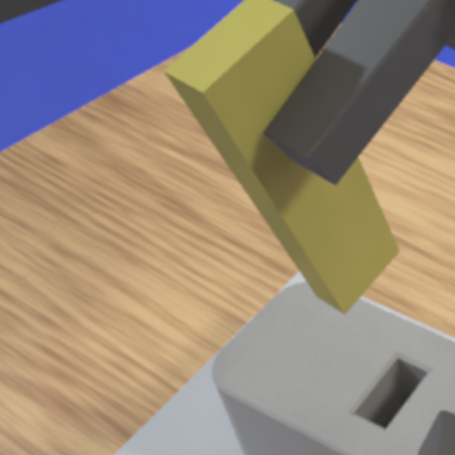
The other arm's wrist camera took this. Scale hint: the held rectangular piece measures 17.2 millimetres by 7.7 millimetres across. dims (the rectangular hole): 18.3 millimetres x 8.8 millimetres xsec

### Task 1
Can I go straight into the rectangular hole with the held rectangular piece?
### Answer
Not yet. Tilt the held rectangular piece's tail end 12° right and 10° farther from the camera, pivoting on its bottom. Twist it 8° counterclockwise, as seen from its tail end. Shift the held rectangular piece 3.8 mm right and 3.0 mm closer to the camera. Then guide it straight in.
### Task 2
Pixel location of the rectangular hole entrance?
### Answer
[391, 389]
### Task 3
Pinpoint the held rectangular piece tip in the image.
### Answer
[358, 273]
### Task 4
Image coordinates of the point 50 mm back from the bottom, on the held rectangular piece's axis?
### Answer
[261, 96]
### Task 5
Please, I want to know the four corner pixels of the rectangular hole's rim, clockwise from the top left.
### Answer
[397, 355], [428, 369], [385, 427], [353, 410]
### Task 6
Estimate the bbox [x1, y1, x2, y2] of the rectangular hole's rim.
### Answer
[353, 355, 428, 427]
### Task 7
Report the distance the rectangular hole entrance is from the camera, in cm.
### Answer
18.5 cm
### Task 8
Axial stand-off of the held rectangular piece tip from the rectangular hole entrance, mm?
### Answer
37.3 mm
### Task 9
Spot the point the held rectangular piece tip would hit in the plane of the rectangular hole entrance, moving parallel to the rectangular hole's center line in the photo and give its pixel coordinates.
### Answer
[373, 381]
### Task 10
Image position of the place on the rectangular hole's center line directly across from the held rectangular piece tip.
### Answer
[379, 282]
